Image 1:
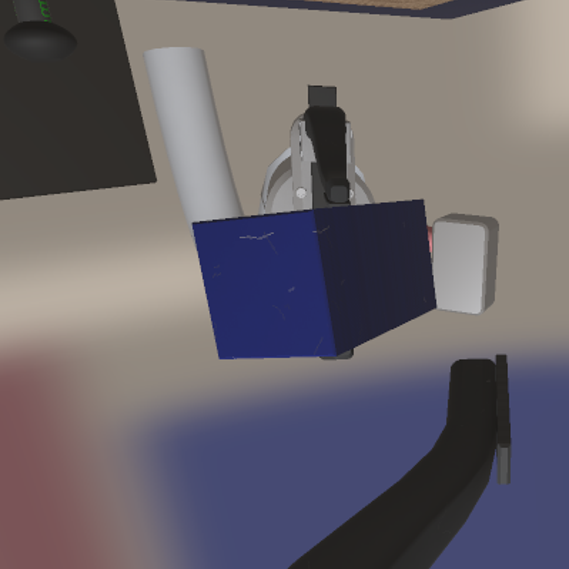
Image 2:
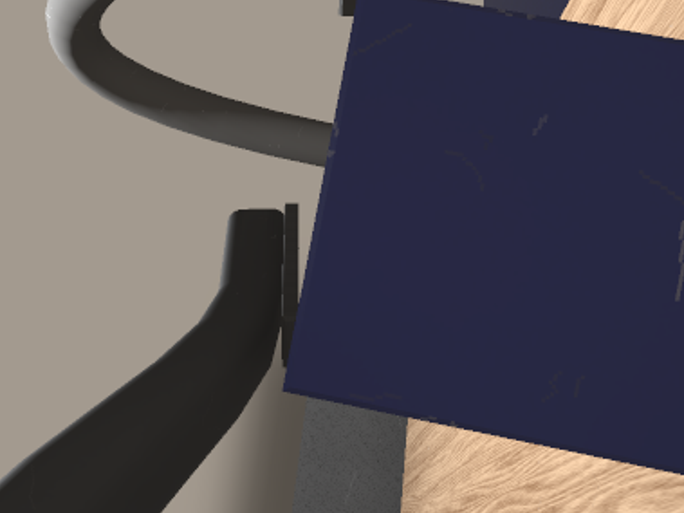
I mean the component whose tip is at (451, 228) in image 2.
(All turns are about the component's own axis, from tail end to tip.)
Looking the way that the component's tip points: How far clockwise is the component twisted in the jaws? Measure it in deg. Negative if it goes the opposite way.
11
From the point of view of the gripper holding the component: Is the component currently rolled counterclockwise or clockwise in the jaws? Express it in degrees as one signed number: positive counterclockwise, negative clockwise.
-11
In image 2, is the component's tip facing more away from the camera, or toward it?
Away
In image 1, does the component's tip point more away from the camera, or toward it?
Toward
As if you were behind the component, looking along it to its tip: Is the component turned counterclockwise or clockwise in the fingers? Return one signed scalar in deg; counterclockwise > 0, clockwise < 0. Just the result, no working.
-11
